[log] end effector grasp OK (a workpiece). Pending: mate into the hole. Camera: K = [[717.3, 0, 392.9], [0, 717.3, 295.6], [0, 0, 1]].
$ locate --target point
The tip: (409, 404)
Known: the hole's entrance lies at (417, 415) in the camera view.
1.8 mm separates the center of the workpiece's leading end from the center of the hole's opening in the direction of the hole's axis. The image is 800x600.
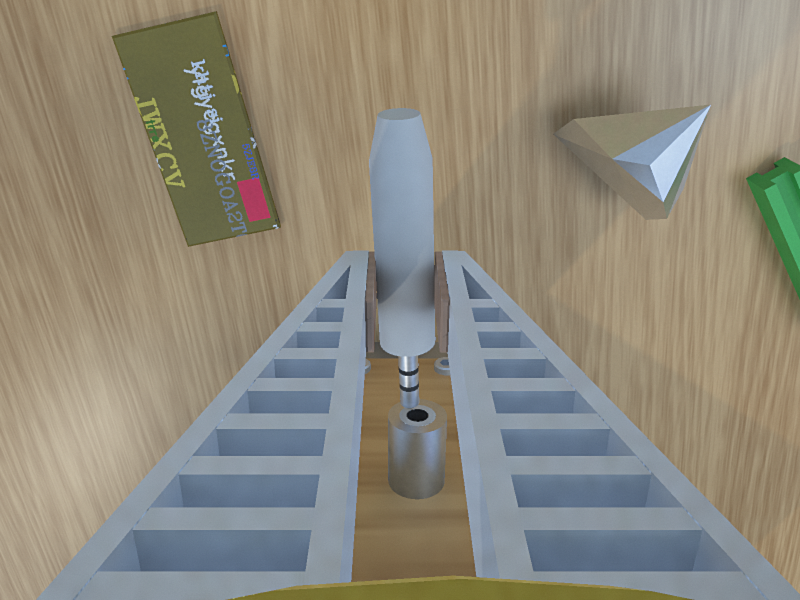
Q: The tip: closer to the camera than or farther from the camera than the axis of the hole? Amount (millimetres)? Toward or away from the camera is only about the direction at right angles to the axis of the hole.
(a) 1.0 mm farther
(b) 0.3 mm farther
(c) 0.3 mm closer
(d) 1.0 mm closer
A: a

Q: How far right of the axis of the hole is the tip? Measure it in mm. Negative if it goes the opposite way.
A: -1.4

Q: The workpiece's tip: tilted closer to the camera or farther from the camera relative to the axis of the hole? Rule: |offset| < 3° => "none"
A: farther

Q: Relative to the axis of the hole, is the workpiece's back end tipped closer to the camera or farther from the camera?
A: closer
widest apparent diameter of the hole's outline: 22 px
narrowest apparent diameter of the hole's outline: 13 px
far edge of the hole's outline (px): (417, 409)
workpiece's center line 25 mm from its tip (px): (405, 285)
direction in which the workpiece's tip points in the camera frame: [0.04, 0.87, 0.50]
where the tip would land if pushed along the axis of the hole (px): (409, 412)
